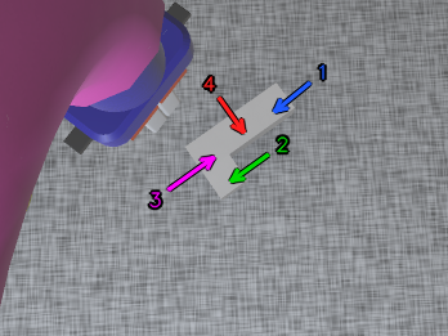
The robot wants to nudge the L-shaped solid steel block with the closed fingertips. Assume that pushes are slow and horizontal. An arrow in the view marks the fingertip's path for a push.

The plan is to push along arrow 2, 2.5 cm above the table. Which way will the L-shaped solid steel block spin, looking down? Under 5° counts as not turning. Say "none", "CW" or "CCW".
CW
